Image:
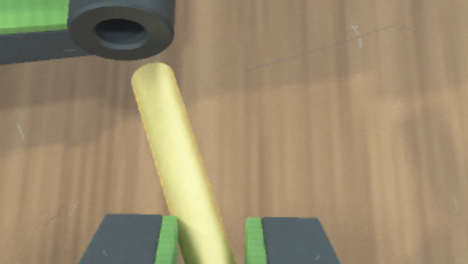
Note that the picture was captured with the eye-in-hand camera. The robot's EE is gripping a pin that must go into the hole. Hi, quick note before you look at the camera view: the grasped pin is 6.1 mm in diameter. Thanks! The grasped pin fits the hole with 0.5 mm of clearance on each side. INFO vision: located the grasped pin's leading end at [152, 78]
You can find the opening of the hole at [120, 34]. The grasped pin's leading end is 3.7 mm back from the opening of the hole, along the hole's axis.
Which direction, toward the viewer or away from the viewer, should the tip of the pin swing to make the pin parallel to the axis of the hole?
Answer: Toward

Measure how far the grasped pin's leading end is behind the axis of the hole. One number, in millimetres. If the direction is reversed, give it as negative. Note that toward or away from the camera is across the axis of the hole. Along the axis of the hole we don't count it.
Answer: 5.0

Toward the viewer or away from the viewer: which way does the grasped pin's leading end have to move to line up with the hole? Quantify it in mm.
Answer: Toward, 5.0 mm

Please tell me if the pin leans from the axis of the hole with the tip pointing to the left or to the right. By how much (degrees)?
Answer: Left, 14°

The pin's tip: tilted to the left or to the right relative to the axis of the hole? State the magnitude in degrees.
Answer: Left, 14°

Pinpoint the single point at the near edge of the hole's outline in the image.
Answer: [120, 20]

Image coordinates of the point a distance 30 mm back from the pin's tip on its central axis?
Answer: [205, 249]

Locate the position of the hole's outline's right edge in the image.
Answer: [146, 36]

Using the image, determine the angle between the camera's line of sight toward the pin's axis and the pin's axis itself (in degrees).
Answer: 47°

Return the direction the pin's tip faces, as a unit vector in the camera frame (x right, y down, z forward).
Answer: [-0.26, -0.77, 0.59]

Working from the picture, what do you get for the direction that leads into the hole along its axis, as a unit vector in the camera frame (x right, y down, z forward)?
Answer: [0.01, -0.92, 0.40]

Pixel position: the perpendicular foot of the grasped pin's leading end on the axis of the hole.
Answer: [119, 57]

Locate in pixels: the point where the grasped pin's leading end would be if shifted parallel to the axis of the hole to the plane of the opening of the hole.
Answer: [153, 55]
